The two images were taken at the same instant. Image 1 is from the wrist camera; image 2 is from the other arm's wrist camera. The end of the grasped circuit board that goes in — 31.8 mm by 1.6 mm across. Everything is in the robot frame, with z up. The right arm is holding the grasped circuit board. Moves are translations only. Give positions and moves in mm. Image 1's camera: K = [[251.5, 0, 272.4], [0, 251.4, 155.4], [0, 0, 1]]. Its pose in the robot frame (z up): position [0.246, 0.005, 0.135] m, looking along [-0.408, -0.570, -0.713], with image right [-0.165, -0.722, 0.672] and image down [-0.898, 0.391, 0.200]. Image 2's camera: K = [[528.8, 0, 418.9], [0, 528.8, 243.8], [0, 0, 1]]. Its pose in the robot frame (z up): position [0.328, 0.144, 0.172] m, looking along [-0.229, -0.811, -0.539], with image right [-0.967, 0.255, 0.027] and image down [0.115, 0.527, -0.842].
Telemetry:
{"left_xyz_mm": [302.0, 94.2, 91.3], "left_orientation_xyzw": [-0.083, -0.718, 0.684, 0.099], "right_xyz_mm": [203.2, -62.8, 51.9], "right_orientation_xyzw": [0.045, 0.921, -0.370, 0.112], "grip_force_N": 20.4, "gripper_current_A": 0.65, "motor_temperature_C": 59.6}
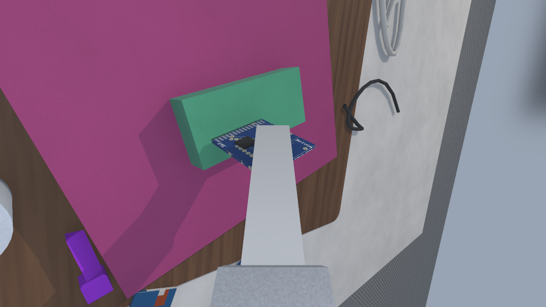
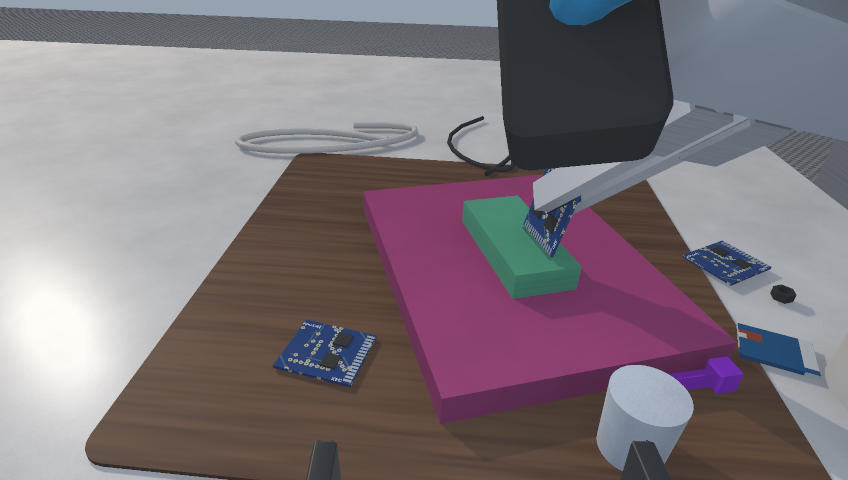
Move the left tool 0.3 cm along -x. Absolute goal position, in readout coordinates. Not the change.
[299.0, 94.2, 91.3]
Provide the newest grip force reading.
20.4 N
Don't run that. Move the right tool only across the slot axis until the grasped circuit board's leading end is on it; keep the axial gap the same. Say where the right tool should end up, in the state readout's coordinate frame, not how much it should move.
[202.3, -64.3, 51.9]
